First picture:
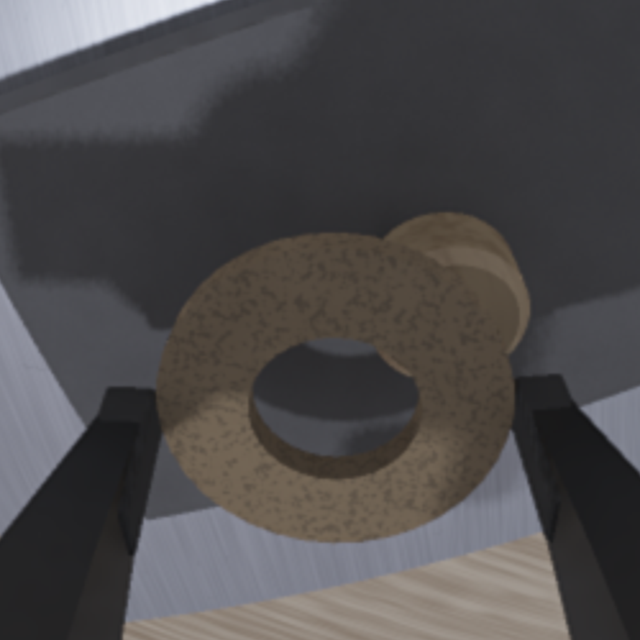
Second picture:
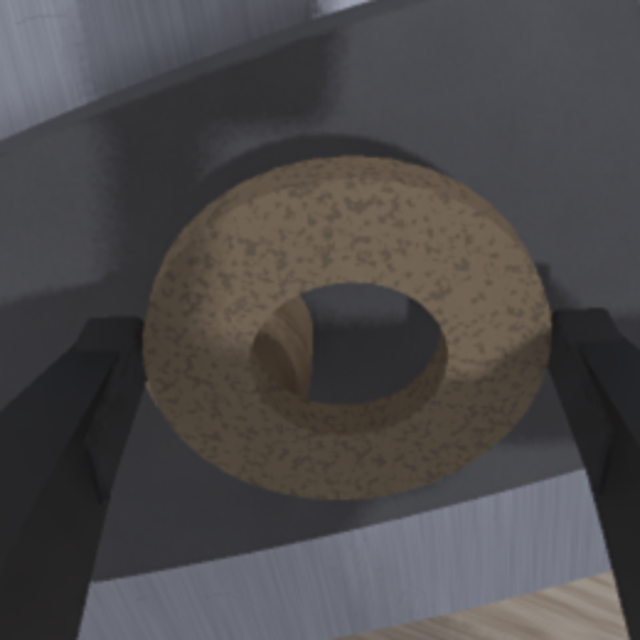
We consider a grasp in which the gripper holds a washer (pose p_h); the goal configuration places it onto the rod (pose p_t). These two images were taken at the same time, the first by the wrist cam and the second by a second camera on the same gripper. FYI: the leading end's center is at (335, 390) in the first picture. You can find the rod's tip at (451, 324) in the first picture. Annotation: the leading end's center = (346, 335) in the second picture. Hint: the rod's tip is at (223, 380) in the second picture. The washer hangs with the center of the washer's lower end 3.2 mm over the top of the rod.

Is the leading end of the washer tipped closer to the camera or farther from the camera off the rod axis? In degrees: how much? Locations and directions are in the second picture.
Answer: 6° closer

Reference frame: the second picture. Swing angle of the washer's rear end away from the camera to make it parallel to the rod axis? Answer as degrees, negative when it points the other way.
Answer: -6

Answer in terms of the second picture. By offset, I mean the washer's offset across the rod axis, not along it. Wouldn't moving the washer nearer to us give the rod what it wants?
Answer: No

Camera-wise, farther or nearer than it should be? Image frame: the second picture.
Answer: Nearer

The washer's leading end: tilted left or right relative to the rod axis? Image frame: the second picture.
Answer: left
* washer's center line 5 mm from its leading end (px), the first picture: (335, 408)
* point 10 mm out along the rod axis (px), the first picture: (461, 362)
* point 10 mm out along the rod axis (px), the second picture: (215, 422)
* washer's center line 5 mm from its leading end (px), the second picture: (348, 358)
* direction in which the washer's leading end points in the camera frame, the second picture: [-0.03, -0.57, 0.82]
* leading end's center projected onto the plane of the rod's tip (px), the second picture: (346, 323)
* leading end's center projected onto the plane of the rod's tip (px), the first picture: (335, 378)

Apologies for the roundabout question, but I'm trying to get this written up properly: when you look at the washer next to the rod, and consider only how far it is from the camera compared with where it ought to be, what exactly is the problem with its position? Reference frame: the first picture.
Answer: It's too far from the camera
